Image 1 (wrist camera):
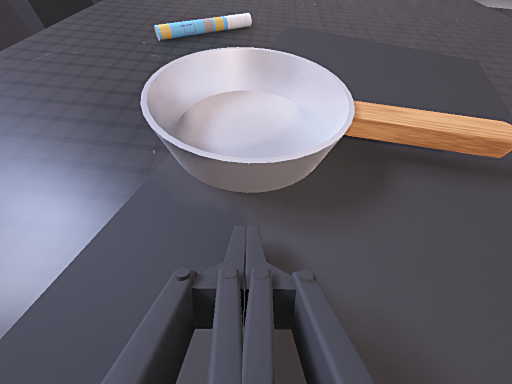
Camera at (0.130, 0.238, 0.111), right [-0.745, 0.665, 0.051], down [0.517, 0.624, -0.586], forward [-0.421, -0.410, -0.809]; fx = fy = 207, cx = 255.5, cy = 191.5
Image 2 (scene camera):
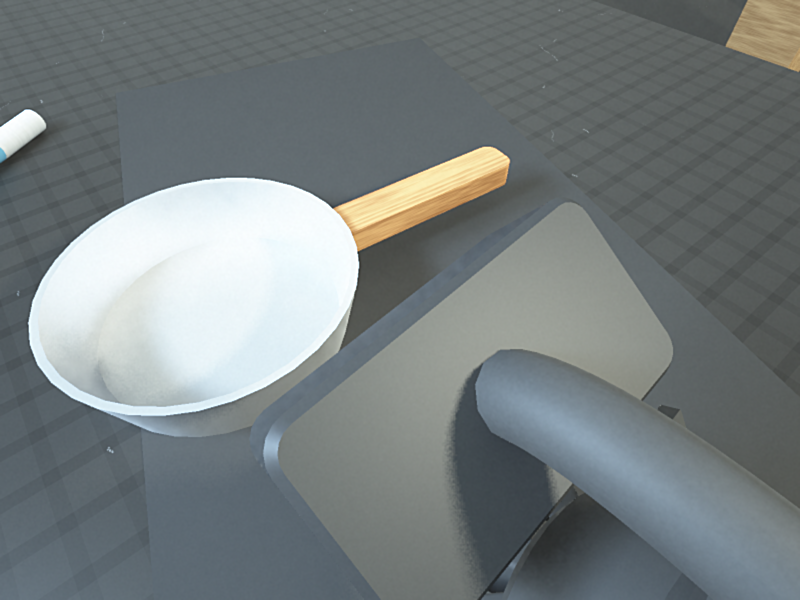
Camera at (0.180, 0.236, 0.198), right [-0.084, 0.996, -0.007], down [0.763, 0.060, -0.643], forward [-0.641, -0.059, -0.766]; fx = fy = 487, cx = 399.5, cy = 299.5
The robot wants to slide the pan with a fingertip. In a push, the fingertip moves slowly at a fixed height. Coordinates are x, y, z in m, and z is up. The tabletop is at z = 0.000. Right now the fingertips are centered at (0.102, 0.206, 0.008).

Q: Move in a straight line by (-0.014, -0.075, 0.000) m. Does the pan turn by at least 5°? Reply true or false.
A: true
